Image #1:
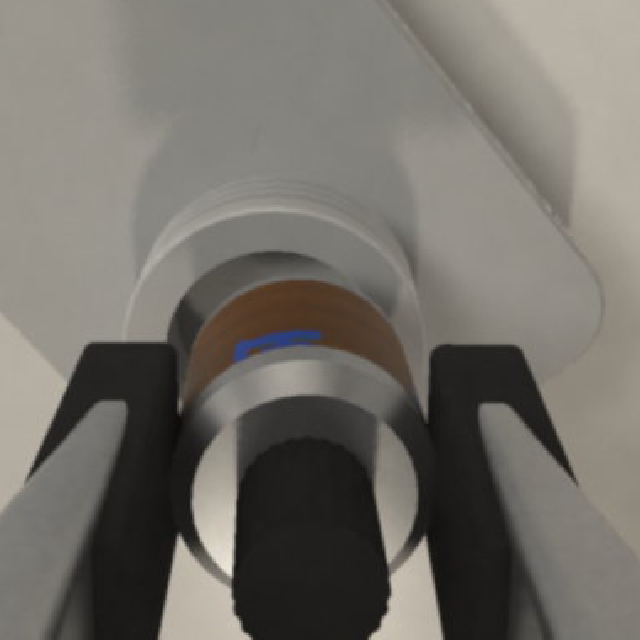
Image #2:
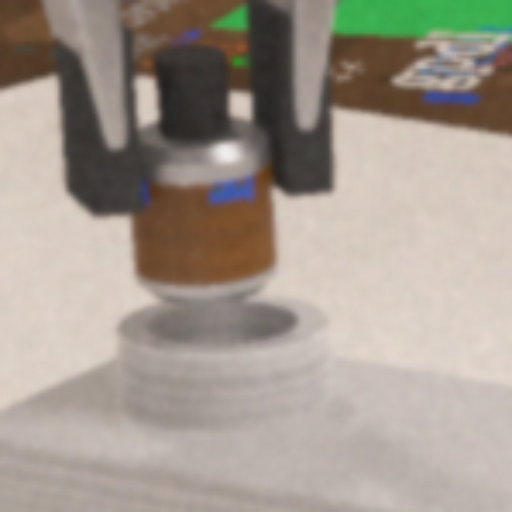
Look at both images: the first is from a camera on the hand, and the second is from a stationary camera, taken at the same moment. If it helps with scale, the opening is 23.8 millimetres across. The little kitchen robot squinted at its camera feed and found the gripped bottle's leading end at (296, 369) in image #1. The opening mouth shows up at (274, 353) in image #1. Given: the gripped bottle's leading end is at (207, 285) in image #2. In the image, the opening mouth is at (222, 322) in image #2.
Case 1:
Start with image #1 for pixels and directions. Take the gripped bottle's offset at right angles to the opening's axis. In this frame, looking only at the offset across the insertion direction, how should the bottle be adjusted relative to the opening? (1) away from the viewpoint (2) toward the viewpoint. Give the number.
1
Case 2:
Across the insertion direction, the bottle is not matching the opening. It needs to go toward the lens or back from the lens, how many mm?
Back from the lens, 1.6 mm.
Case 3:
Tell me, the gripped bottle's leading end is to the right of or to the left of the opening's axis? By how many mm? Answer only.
2.4 mm right
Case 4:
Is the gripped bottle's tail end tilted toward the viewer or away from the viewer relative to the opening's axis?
toward
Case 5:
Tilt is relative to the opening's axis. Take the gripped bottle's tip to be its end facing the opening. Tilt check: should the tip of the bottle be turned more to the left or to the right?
right
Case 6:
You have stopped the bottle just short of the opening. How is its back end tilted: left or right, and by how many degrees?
Right, 2°
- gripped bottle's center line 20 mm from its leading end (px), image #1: (303, 468)
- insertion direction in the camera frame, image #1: [-0.01, -0.25, 0.97]
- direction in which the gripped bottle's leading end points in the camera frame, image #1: [-0.05, -0.20, 0.98]
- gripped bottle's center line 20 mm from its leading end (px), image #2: (198, 161)
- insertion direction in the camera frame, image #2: [0.01, 0.94, 0.33]
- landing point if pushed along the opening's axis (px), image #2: (209, 327)
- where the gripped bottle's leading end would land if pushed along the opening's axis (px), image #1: (297, 340)
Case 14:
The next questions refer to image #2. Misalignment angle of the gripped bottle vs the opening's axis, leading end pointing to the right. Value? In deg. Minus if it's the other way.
1
